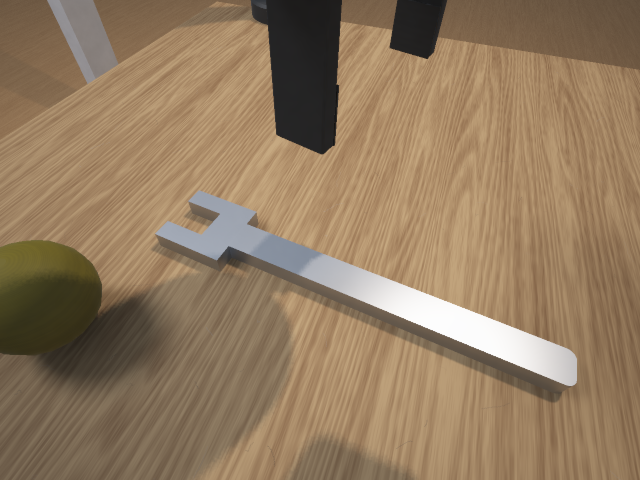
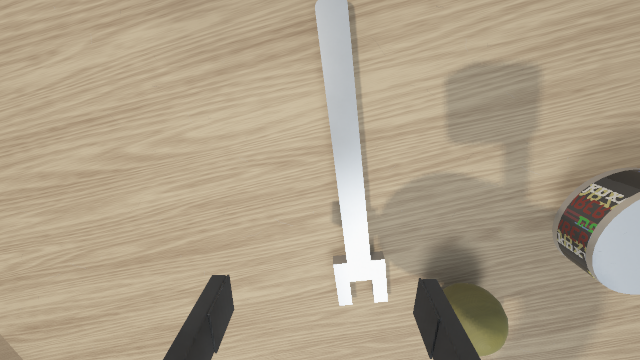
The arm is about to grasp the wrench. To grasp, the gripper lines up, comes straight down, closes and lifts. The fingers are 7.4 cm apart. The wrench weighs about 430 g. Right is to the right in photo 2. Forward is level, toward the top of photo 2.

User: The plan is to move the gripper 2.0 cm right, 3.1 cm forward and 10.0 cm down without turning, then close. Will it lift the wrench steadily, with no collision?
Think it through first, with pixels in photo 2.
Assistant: Open fingertips: (300, 154) and (405, 155)
Their height above the table: 0.7 cm
Way in: clear.
The fingers overlap it by 0.4 cm from their tips.
Width at the pads: 2.0 cm
Once gripped, the pads press on it about 5° from head-on.
Weight: about 430 g
Center of mass: (350, 191), 2.9 cm horizontally from the middle of where it's gripped
The pads can hold that.
Answer: Yes.

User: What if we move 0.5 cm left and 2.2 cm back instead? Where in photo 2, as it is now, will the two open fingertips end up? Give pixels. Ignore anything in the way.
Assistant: (227, 332) and (398, 336)

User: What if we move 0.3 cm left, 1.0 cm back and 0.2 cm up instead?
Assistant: (226, 315) and (407, 319)

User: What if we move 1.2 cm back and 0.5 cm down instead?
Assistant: (238, 305) and (408, 308)
